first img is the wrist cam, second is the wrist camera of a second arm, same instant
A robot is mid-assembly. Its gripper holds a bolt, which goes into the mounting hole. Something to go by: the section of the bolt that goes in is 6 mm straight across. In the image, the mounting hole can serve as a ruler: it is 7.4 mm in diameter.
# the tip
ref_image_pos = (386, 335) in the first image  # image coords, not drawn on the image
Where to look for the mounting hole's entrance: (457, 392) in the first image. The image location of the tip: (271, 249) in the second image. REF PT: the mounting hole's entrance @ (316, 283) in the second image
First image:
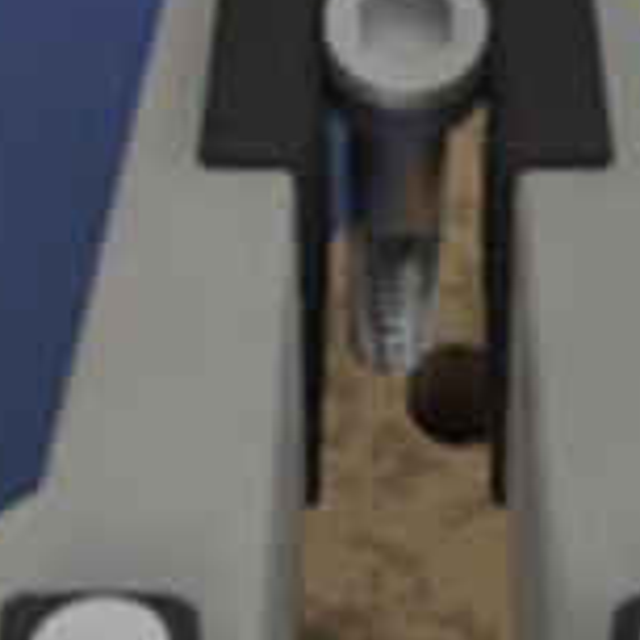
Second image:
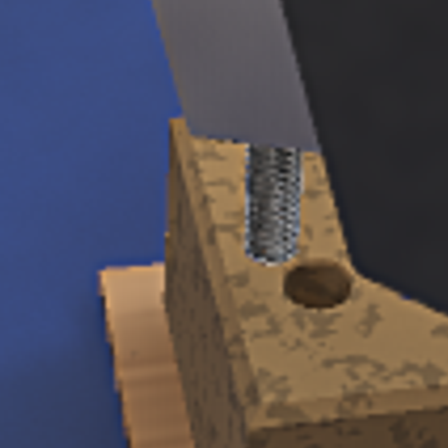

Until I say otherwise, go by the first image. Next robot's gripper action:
Swing the bolt's rear end 5 degrees to the near side, pivoting on its tip. Shift the bolt 5.0 mm right and 2.1 mm to the near side. Then guide it straight in.
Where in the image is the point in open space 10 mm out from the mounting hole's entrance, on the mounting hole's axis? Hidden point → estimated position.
(462, 348)
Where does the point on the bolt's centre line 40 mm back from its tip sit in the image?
(405, 29)
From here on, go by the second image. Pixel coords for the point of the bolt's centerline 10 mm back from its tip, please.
(273, 171)
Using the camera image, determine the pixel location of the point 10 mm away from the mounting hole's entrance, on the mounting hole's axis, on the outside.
(324, 212)
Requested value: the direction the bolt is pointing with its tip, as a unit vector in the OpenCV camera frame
[-0.06, 0.85, 0.53]
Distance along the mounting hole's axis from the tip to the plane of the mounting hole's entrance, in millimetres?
5.5 mm
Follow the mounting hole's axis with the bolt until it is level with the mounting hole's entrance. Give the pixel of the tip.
(267, 287)
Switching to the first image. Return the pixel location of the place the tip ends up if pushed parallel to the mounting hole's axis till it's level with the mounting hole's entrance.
(386, 359)
